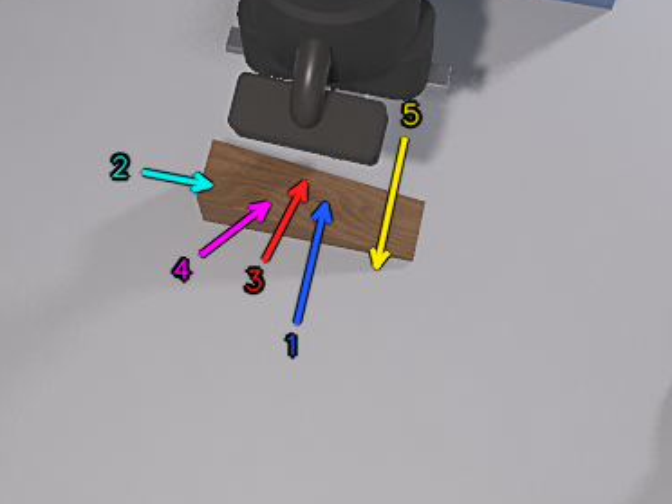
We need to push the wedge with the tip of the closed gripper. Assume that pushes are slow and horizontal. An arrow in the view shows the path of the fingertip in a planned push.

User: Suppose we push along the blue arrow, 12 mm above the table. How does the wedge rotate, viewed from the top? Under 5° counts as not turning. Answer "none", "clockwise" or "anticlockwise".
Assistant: anticlockwise
